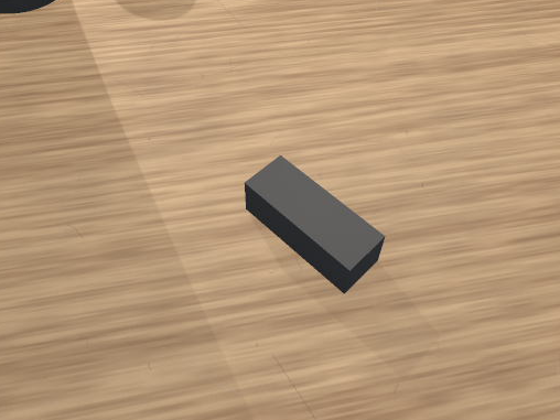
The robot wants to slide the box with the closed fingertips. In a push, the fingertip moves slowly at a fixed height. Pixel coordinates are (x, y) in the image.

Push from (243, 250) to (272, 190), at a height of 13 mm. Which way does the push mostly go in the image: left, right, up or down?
up

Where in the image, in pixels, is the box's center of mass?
(311, 221)

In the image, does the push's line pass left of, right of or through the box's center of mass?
Left of it

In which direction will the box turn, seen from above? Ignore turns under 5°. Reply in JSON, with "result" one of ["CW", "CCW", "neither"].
{"result": "CW"}
